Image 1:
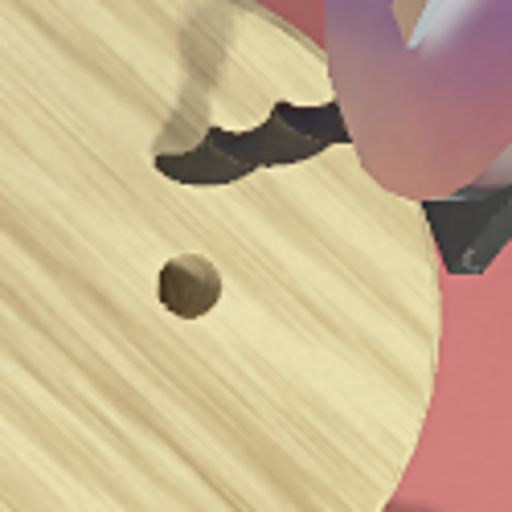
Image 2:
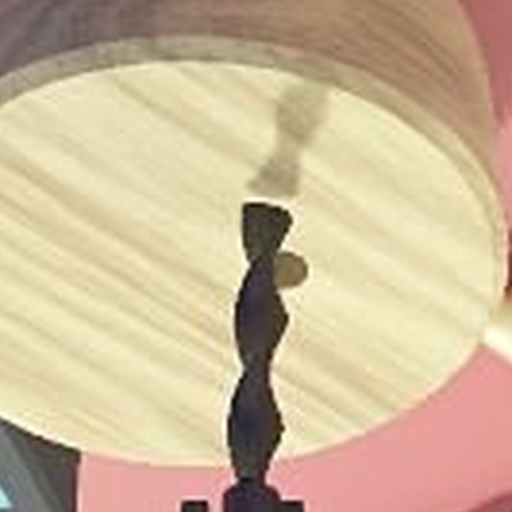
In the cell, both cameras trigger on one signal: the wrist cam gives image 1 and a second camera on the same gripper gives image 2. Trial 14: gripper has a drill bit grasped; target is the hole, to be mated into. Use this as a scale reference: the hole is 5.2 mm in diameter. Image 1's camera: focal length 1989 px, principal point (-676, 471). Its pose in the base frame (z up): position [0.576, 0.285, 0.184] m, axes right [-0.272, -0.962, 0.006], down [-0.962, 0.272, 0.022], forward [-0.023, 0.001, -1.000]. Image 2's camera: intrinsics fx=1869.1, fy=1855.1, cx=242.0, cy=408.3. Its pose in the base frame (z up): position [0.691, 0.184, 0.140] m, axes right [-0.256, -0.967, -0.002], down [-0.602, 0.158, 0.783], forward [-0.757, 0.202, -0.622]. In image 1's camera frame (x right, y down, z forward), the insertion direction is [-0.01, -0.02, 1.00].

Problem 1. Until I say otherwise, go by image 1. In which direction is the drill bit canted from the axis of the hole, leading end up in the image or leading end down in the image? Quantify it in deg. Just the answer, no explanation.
down, 1°

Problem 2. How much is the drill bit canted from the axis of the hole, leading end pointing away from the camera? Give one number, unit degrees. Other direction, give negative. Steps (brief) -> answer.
Leading end at (180, 167)
20 mm back along its center line: (292, 130)
If it were straight, that would be at (304, 130)
The difference has a component of 11.9 px toward the camera
At about 14.23 px/mm, that's 11.9 / 14.23 = 0.8 mm
Its back end leans asin(0.8 / 20) = 2° that way, so its leading end points away from the camera
Final answer: 2

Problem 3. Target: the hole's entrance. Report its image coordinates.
(190, 285)

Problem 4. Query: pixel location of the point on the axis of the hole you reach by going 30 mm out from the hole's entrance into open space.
(390, 253)

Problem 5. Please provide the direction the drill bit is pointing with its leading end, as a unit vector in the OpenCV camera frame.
[0.04, -0.02, 1.00]

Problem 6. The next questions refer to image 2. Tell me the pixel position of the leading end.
(266, 211)

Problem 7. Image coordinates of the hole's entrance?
(280, 271)

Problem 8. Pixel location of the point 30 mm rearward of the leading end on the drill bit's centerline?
(252, 486)

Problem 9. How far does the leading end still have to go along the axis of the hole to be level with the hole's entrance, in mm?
1.5 mm

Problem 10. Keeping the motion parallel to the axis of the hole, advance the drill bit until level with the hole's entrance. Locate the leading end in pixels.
(266, 199)

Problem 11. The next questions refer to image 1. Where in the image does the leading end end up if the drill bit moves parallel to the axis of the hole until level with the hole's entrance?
(172, 170)

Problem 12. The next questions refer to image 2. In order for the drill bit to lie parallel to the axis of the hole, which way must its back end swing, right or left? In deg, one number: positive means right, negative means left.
2

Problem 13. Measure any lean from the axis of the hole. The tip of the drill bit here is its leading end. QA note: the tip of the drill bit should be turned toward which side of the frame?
Left
